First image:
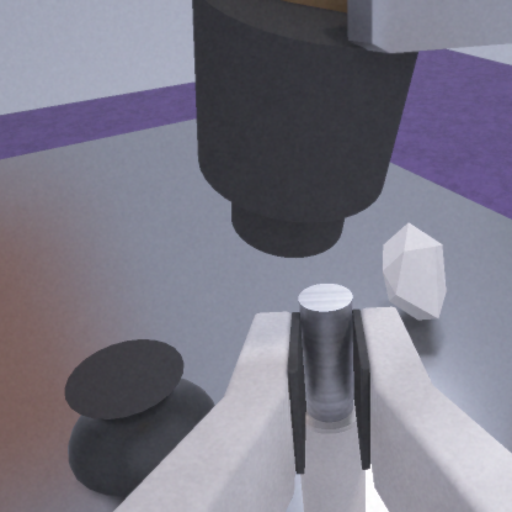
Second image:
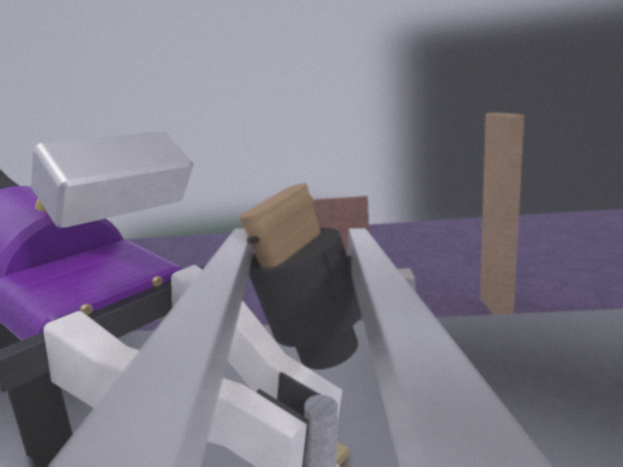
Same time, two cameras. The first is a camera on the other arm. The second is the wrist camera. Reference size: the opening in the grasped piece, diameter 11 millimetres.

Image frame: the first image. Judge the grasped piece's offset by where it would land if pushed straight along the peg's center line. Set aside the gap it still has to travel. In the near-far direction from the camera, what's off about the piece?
It's too near the camera.

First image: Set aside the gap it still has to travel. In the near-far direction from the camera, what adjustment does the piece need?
Move it farther from the camera.

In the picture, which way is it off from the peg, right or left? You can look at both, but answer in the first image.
left

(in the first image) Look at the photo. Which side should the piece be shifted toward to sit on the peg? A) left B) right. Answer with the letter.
B

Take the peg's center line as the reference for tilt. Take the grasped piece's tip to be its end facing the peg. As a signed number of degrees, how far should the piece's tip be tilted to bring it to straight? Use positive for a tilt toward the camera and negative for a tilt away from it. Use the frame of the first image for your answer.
+16°

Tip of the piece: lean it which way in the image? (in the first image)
Right

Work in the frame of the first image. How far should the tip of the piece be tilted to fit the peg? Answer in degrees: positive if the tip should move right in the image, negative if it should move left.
+9°

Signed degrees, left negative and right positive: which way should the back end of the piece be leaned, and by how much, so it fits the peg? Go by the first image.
-9°
